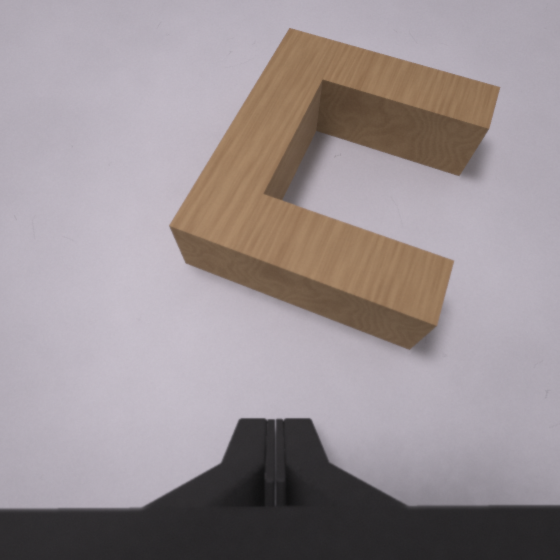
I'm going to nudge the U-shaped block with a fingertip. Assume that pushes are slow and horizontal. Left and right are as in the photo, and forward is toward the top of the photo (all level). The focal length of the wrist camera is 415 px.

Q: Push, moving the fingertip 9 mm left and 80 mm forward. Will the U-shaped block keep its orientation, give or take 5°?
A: No

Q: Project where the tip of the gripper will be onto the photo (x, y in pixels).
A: [249, 174]

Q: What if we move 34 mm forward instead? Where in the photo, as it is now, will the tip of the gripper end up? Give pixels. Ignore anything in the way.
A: [275, 308]
